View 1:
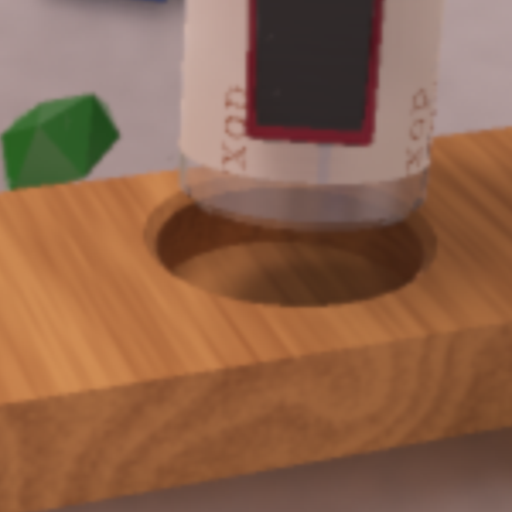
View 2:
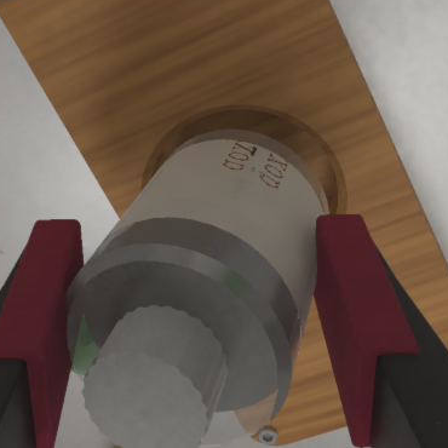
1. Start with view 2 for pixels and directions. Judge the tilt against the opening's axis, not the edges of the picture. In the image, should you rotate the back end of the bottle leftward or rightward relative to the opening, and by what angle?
Rightward, 11°

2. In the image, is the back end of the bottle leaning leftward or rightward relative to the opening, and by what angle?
Leftward, 11°

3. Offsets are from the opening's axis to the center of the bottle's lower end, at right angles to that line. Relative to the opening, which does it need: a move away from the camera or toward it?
away

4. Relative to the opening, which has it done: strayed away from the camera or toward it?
toward

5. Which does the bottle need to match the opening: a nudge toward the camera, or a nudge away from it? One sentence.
It needs a nudge away from the camera.
